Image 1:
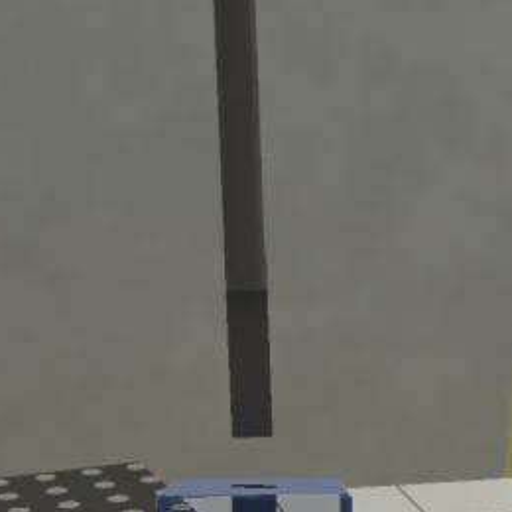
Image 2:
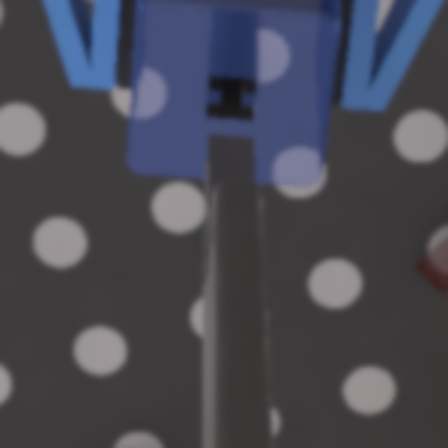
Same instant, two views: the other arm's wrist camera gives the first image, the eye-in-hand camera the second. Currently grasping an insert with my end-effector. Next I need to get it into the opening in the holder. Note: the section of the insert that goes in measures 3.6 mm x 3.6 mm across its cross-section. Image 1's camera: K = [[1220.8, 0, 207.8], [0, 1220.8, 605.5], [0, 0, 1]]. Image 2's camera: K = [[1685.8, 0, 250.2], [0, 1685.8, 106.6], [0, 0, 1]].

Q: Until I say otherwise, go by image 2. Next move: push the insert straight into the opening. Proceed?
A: No. Move the insert 3 mm toward the viewer. Then push it straight in.

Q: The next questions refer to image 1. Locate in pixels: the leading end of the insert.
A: (252, 436)

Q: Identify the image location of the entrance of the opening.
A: (254, 486)

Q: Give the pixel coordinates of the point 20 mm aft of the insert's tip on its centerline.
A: (243, 204)

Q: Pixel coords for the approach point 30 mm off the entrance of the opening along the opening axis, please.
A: (251, 127)

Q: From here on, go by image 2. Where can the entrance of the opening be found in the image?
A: (231, 98)

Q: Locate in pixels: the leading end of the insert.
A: (228, 153)

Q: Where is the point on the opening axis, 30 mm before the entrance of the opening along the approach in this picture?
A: (223, 324)

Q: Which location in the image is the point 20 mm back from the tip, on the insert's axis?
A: (232, 305)

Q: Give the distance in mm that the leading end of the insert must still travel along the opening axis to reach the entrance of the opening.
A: 4 mm

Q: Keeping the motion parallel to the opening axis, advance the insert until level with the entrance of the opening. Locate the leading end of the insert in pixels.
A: (229, 126)

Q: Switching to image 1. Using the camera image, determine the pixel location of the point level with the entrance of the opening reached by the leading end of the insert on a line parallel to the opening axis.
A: (252, 483)
